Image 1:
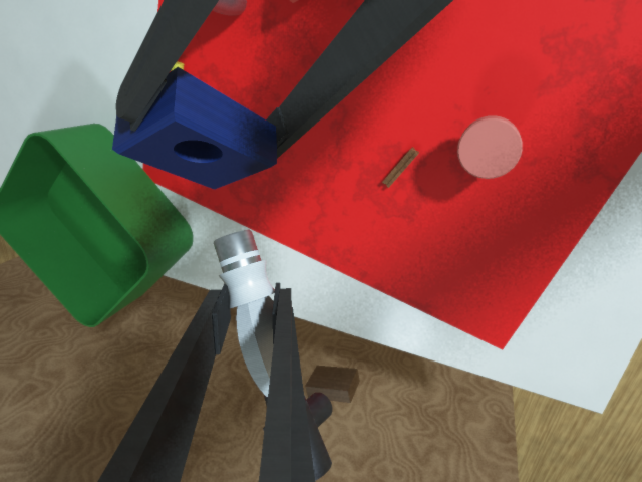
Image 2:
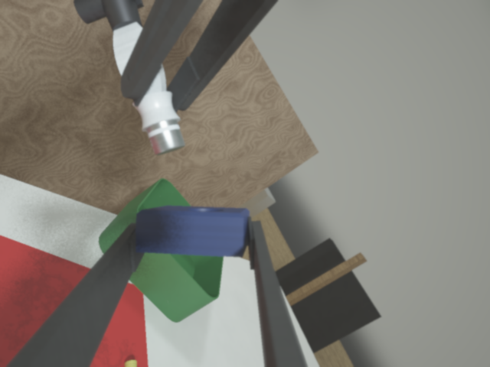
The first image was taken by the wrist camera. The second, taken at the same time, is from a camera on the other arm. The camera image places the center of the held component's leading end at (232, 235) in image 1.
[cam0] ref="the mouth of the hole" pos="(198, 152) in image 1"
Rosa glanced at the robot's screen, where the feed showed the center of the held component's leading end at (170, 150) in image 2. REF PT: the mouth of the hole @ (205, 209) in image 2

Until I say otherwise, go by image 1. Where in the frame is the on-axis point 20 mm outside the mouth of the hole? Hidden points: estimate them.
(194, 211)
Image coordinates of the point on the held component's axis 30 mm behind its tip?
(260, 323)
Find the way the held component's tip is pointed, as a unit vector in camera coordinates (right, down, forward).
[-0.32, -0.94, 0.07]
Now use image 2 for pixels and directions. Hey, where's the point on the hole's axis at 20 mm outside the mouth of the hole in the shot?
(207, 160)
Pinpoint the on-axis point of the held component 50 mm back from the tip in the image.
(129, 33)
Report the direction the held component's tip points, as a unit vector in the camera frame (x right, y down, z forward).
[0.32, 0.95, 0.06]
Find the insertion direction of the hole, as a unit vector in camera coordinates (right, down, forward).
[-0.03, 1.00, -0.03]
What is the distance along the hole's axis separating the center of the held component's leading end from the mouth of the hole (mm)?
24.0 mm
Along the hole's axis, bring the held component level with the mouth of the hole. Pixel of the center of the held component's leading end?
(168, 208)
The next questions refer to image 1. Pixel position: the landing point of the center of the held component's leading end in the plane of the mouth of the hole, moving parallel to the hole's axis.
(234, 169)
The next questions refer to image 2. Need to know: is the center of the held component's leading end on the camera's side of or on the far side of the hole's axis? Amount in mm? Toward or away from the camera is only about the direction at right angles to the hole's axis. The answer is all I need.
Far side, 4.8 mm
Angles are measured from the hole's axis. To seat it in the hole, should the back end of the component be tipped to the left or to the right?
right
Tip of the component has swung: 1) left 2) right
2
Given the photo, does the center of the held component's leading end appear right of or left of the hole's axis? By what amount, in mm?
Left, 15.0 mm
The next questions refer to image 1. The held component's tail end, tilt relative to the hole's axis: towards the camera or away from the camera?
Away
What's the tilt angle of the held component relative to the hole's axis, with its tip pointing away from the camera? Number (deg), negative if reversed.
-7.5
